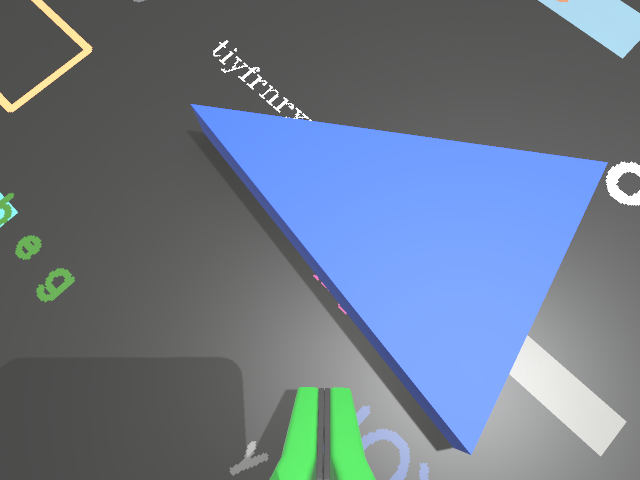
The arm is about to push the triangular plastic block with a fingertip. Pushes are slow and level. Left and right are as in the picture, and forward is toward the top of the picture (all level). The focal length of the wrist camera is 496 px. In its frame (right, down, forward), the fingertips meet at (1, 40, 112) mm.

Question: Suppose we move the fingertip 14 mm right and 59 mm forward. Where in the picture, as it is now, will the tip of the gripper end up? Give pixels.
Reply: (378, 180)

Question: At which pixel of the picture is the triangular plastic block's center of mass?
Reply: (411, 235)

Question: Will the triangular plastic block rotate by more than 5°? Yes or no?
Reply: Yes

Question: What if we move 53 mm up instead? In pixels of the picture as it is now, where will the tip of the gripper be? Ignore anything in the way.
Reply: (323, 438)
